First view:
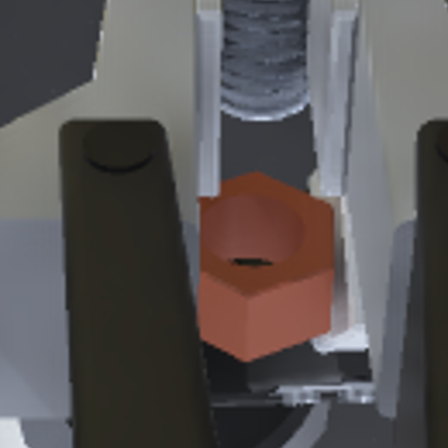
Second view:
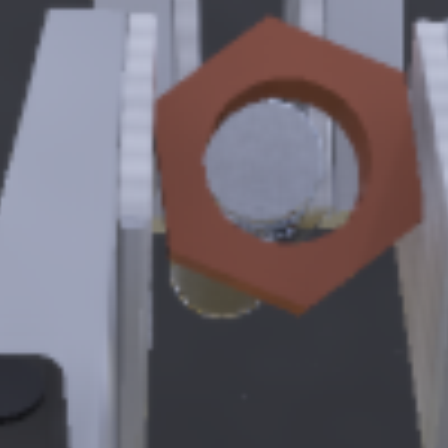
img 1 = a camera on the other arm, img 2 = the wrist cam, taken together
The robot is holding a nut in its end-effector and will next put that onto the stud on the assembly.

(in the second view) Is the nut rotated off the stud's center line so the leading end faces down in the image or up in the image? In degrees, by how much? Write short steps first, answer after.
Leading end at (280, 176)
10 mm back along its center line: (289, 157)
If it were straight, that would be at (289, 156)
The difference has a component of 0.2 px down in the image
At about 16.13 px/mm, that's 0.2 / 16.13 = 0.0 mm
Its tail end leans asin(0.0 / 10) = 0° that way
Final answer: 0 degrees
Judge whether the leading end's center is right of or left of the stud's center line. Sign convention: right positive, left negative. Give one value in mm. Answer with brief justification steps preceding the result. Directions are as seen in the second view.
Leading end at (280, 176), stud at (261, 159)
Gap along the axis ≈ 19.8 mm
Pushed straight on, it lands at (265, 208)
Its miss has a component of 3.5 px right
Scale that way ≈ 13.21 px/mm
Offset = 3.5 / 13.21 = 0.3 mm
Final answer: 0.3
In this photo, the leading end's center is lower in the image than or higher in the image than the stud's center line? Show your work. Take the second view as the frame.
Leading end at (280, 176), stud at (261, 159)
Gap along the axis ≈ 19.8 mm
Pushed straight on, it lands at (265, 208)
Its miss has a component of 49.2 px down in the image
Scale that way ≈ 13.16 px/mm
Offset = 49.2 / 13.16 = 3.7 mm
Final answer: lower
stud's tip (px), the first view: (258, 89)
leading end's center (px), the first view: (252, 229)
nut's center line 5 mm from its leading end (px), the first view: (251, 267)
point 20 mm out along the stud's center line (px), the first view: (252, 257)
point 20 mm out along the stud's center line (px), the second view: (276, 120)
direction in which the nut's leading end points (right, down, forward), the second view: [-0.01, 0.18, 0.98]
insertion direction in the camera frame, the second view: [-0.01, 0.18, 0.98]
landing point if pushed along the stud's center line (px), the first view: (258, 65)
